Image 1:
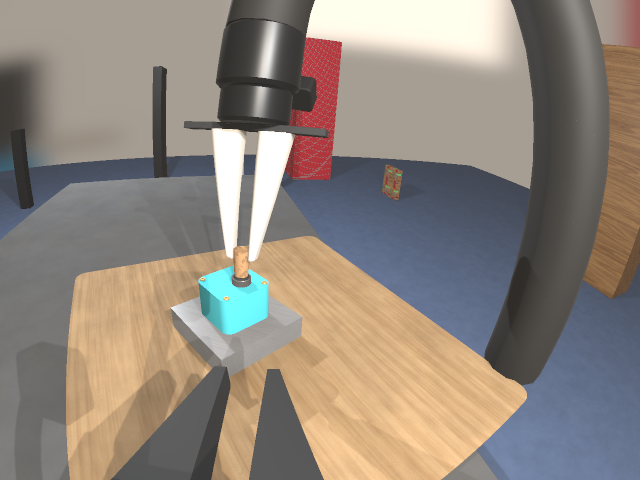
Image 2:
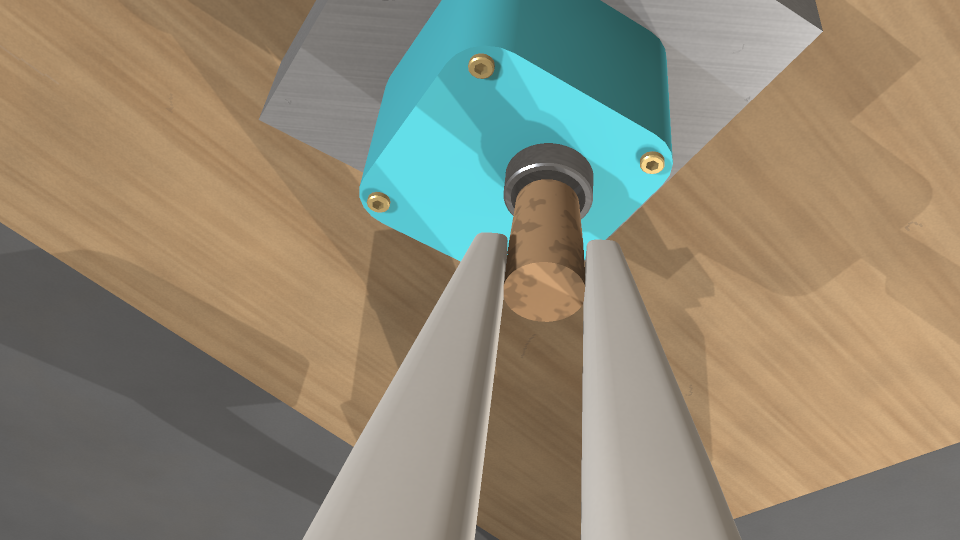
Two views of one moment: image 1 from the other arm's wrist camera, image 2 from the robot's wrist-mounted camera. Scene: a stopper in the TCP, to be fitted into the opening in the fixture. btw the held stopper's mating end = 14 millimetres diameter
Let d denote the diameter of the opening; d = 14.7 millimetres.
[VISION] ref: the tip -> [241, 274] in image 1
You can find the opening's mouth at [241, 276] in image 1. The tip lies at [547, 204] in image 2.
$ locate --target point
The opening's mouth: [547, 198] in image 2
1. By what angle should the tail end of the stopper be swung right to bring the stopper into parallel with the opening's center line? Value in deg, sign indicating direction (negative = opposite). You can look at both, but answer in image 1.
-2
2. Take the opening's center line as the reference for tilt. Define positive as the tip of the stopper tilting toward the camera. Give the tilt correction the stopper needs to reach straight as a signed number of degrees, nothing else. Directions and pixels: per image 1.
-2
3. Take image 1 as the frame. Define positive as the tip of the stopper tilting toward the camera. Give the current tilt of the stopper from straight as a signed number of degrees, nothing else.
2
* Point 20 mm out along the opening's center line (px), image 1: [240, 256]
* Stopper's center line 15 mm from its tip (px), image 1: [241, 259]
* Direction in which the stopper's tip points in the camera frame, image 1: [-0.11, 0.93, 0.35]
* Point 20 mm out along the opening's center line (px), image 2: [543, 271]
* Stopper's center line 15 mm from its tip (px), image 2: [545, 255]
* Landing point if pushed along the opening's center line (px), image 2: [547, 198]
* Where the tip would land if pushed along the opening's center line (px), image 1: [241, 276]
